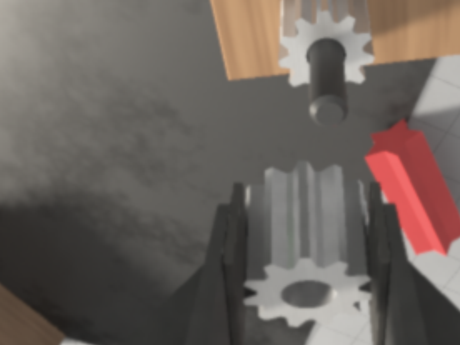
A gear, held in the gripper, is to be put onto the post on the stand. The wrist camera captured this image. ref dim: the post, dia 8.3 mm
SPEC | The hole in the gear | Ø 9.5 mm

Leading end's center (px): (305,200)
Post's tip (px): (329,114)
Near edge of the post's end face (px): (329,102)
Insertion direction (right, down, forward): [-0.01, -0.70, 0.71]
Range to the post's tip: 16.5 cm
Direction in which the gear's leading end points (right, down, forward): [-0.02, -0.82, 0.57]
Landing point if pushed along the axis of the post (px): (304,115)

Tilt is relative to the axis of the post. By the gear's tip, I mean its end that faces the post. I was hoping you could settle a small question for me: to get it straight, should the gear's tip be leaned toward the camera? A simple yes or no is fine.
No

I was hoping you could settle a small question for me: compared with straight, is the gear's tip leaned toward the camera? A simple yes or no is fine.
Yes
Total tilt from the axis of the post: 10.5°
